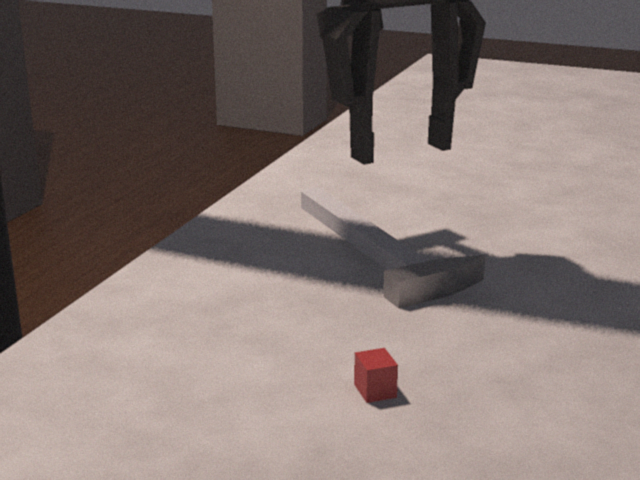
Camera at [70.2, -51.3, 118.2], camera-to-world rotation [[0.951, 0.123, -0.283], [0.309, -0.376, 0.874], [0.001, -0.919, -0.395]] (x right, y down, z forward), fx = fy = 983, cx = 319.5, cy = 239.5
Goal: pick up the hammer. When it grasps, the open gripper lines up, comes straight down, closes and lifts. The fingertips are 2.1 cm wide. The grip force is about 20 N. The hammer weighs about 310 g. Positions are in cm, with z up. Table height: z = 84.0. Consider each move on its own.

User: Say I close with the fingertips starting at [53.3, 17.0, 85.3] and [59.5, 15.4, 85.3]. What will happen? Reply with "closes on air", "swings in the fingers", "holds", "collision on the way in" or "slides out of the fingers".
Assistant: holds

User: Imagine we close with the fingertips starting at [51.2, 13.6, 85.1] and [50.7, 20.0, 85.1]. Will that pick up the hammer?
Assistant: No

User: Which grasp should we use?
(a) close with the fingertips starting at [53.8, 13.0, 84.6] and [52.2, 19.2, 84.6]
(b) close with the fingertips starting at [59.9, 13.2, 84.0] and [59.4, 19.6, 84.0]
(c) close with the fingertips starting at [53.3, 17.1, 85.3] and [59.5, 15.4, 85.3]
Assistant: (c)

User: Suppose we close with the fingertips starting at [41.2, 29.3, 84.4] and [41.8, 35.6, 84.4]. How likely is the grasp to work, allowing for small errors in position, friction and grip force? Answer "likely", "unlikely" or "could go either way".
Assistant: unlikely
